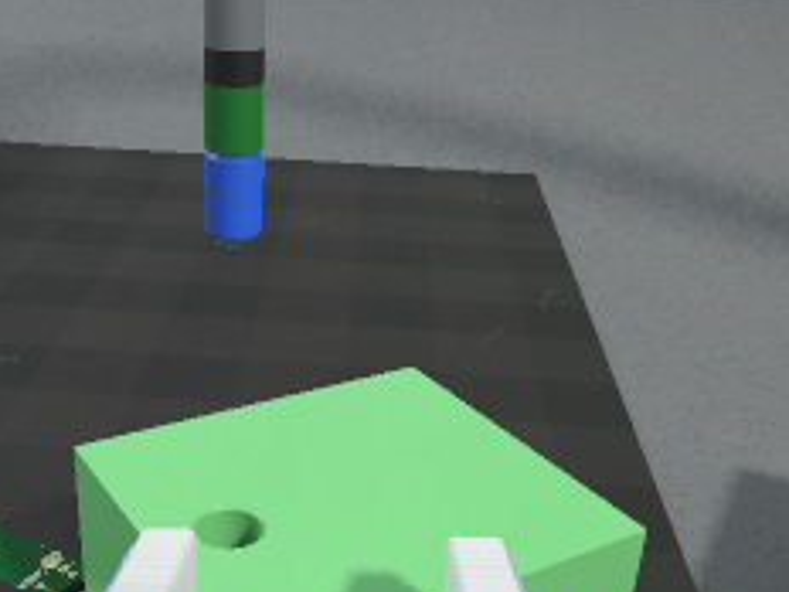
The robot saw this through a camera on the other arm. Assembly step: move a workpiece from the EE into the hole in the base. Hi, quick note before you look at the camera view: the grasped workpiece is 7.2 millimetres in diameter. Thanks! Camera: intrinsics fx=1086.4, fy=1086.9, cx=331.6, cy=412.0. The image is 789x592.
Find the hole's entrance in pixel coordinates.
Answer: [229, 526]
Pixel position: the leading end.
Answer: [233, 235]
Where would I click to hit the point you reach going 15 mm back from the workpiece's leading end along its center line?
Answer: [234, 117]
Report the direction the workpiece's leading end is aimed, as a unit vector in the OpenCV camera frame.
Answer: [-0.05, 0.88, 0.48]
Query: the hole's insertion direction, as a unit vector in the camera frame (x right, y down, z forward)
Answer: [-0.05, 0.88, 0.48]
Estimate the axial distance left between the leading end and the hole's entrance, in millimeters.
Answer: 44.2 mm
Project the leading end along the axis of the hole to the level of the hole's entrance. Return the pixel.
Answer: [232, 522]
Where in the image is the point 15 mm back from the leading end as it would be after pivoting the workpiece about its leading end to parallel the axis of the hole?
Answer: [234, 117]
